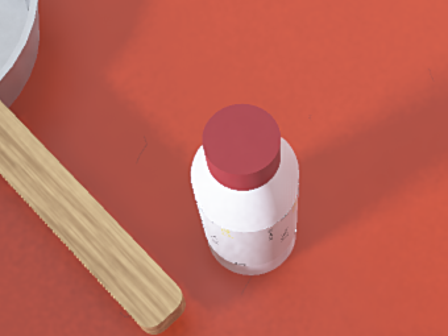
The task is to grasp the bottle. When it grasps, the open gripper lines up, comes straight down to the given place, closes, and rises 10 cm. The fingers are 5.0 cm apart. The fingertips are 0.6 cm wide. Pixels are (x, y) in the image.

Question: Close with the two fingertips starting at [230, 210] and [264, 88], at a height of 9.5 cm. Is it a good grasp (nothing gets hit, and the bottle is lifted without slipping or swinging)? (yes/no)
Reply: yes
